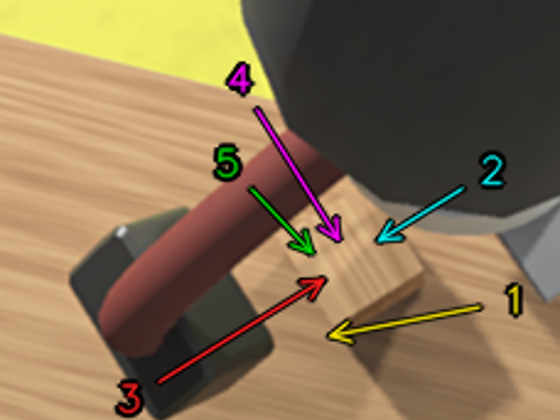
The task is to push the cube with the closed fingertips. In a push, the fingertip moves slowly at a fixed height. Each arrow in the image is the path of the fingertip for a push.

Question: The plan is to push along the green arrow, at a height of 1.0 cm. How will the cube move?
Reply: It slides, and turns counterclockwise by about 20° (seen from above).
